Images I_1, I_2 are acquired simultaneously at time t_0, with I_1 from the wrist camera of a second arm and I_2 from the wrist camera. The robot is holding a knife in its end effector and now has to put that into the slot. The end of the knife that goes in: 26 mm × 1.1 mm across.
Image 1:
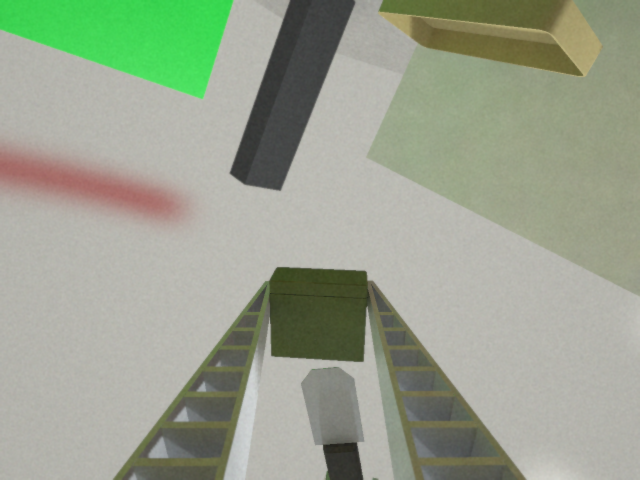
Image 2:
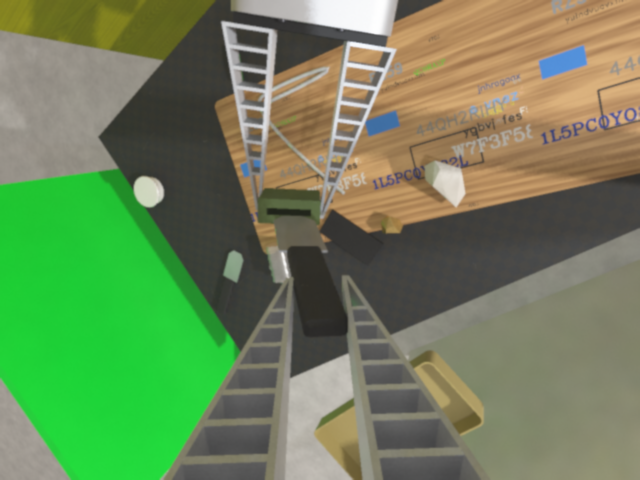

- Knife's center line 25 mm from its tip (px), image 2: (297, 232)
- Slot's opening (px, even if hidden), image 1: (318, 348)
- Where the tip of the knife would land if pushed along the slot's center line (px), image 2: (293, 212)
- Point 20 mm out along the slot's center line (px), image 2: (287, 220)
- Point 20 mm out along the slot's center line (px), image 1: (317, 385)
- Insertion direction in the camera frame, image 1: [0.01, -0.96, -0.29]
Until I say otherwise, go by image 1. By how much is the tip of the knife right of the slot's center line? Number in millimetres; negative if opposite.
3
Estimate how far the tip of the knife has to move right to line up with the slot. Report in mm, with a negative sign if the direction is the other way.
-3
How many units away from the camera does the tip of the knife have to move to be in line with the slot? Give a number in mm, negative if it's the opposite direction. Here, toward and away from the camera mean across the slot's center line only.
0
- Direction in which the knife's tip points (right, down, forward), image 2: [-0.17, -0.43, 0.89]
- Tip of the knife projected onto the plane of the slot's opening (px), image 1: (325, 349)
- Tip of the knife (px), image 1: (324, 368)
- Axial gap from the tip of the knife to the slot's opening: 10 mm
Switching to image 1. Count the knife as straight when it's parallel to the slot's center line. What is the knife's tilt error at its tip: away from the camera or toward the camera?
The tip is off by 6° toward the camera.
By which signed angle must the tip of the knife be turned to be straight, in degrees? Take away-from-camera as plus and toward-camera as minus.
+6°
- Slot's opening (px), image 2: (288, 212)
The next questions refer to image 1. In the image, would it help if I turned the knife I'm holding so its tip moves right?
Yes
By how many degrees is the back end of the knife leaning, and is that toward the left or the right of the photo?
10°, toward the right.
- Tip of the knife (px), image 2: (292, 216)
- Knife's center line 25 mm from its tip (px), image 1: (332, 407)
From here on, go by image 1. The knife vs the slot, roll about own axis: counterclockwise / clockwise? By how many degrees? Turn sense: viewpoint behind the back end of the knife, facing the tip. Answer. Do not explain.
Clockwise, 2°
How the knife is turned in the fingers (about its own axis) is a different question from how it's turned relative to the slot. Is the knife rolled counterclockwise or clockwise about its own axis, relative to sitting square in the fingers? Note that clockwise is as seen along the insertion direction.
Clockwise
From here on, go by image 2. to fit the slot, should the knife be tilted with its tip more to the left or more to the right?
right
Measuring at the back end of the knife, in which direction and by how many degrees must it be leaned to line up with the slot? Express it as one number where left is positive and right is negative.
+9°
